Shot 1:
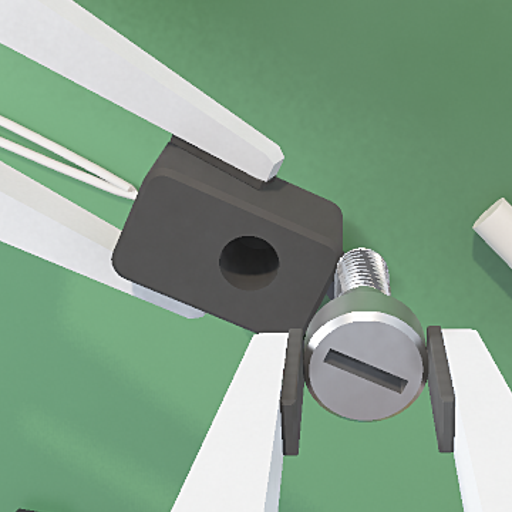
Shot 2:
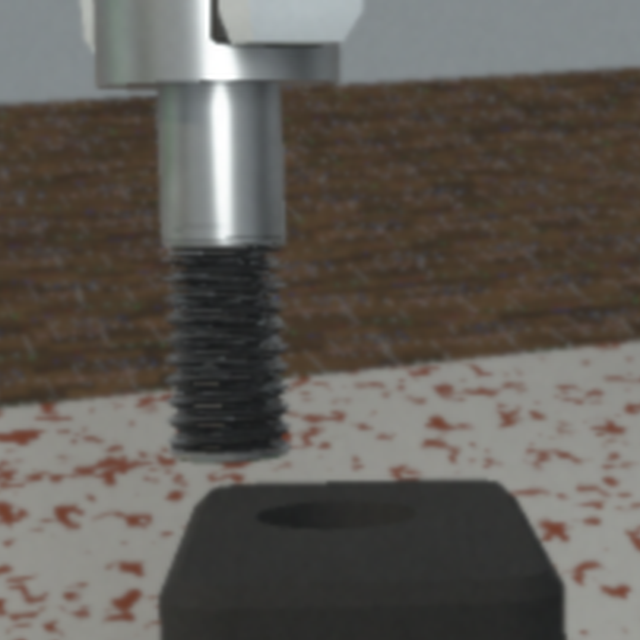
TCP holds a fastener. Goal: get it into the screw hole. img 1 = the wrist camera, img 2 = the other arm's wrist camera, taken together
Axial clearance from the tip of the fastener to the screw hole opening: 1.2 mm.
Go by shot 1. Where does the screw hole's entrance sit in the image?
(249, 263)
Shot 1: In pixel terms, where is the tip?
(361, 270)
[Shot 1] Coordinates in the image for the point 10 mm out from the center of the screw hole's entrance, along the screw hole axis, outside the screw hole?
(242, 292)
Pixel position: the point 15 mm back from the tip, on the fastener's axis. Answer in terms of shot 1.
(363, 316)
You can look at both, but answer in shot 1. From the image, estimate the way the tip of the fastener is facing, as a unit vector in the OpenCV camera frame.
[-0.01, -0.34, 0.94]
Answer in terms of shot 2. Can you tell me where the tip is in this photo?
(230, 454)
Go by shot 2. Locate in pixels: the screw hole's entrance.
(336, 514)
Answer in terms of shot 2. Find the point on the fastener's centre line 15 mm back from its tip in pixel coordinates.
(222, 215)
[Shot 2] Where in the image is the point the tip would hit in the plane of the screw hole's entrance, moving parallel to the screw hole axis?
(230, 474)
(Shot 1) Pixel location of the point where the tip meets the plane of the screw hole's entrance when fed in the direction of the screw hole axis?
(361, 267)
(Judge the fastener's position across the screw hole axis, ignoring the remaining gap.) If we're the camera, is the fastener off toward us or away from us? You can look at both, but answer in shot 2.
away from us
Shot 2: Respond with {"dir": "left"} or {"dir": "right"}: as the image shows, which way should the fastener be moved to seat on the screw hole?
{"dir": "right"}
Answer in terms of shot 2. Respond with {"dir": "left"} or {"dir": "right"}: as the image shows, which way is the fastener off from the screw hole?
{"dir": "left"}
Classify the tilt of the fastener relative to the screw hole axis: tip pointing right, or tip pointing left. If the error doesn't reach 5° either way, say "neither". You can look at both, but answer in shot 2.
neither
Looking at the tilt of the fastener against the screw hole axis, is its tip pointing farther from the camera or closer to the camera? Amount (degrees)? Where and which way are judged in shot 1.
0.4° farther
